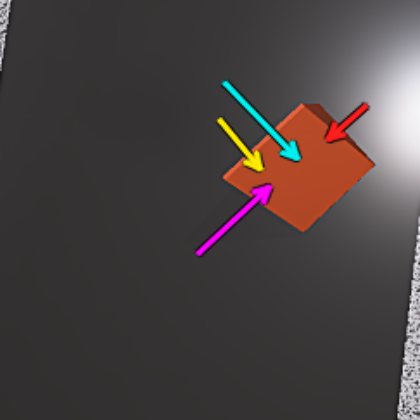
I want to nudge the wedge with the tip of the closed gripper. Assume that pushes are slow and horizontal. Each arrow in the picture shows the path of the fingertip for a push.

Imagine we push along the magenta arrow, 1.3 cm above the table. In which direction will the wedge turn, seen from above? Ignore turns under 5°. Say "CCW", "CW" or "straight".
straight
